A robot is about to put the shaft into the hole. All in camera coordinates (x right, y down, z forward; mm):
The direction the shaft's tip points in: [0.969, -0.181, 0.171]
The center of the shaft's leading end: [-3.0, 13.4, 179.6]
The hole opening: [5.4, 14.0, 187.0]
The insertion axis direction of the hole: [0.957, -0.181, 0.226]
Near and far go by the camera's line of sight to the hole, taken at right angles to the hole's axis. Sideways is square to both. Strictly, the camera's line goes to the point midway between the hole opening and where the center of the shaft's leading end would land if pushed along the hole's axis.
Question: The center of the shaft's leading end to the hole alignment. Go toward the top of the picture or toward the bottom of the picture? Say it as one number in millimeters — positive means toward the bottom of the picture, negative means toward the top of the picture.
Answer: 1.8
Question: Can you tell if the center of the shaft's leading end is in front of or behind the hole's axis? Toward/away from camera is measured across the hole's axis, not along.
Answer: In front
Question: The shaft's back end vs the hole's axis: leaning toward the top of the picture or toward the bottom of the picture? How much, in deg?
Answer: 0 degrees
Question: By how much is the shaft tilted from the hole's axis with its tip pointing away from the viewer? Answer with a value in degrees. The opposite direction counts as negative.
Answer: -3
